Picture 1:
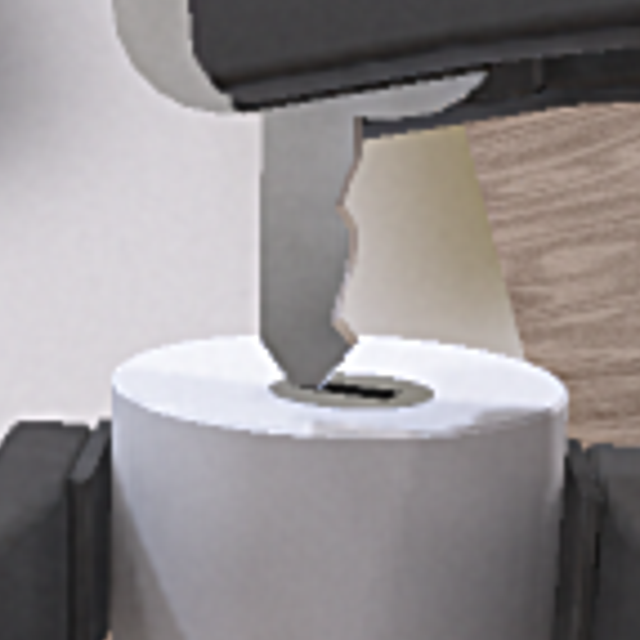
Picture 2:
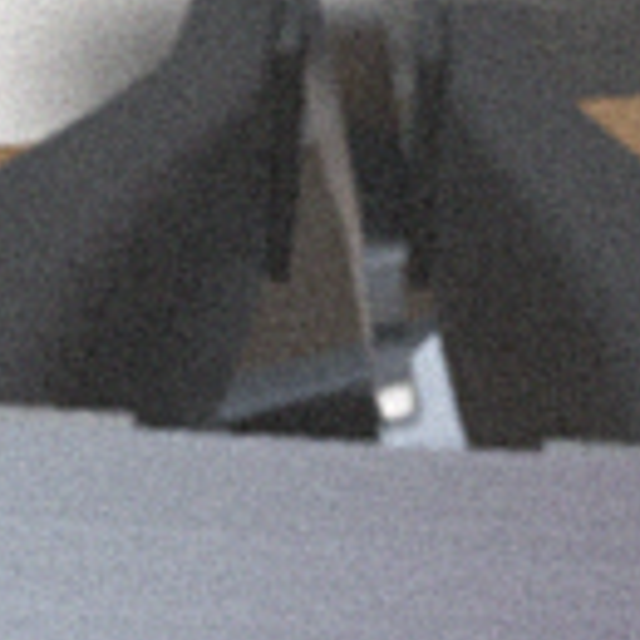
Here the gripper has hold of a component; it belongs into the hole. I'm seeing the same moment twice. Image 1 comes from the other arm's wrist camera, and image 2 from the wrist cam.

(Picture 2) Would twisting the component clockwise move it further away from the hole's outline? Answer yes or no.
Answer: No
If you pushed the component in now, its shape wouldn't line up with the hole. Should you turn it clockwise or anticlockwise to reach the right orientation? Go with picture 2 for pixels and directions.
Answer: Turn it clockwise.
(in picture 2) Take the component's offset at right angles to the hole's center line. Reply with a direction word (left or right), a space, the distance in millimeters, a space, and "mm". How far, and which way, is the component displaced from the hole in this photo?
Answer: left 11.7 mm
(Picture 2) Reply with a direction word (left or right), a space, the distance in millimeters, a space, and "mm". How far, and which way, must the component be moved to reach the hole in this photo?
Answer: right 11.7 mm
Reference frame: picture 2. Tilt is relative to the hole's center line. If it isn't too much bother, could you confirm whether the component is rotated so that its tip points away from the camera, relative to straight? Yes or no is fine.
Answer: No
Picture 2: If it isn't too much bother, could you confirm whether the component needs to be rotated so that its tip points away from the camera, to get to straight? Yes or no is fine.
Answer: Yes
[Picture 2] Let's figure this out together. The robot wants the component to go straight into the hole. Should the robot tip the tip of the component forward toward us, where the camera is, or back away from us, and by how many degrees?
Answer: Back away from us, 2.0 degrees.
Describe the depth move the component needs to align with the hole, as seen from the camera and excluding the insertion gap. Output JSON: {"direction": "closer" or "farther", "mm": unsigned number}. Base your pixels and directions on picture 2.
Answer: {"direction": "farther", "mm": 0.8}
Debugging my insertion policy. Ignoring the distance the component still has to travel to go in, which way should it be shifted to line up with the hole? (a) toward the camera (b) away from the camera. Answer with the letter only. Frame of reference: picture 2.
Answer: b
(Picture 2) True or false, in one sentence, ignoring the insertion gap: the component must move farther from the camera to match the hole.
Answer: True, it must move farther from the camera.
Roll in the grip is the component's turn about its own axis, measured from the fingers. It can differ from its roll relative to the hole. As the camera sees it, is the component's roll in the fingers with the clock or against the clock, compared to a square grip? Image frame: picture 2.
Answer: against the clock
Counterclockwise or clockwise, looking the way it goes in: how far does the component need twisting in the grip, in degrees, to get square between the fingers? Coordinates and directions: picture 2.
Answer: clockwise, 11.2 degrees
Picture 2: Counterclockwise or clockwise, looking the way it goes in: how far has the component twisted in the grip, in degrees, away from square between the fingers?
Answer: counterclockwise, 11.2 degrees
